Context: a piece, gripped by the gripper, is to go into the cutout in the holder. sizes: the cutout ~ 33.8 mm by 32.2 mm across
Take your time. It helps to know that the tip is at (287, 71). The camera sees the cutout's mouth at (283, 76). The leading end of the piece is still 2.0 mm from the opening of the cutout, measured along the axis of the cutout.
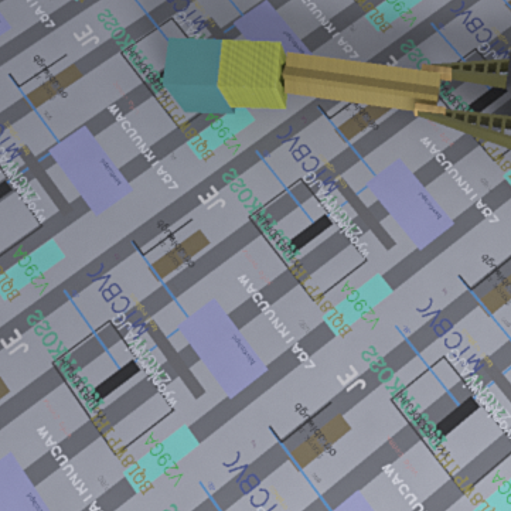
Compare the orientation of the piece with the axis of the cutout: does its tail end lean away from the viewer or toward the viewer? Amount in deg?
Toward, 3°
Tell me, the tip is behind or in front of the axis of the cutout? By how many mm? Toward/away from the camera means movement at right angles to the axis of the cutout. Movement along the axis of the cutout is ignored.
Unclear from this view: somewhere between 8 mm in front and 16 mm behind. I'd look again from closer, or from another side.
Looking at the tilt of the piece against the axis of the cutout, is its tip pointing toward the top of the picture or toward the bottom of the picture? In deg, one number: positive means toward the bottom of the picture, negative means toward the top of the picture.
-6
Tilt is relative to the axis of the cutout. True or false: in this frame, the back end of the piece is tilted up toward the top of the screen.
False
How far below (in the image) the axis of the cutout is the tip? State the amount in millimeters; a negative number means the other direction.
-4
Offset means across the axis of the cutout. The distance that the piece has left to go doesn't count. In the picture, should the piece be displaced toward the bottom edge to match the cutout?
Yes
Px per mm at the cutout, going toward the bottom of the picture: 1.2
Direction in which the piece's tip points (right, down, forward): [-0.99, -0.14, 0.03]
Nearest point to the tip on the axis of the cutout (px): (286, 76)
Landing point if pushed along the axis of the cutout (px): (285, 71)
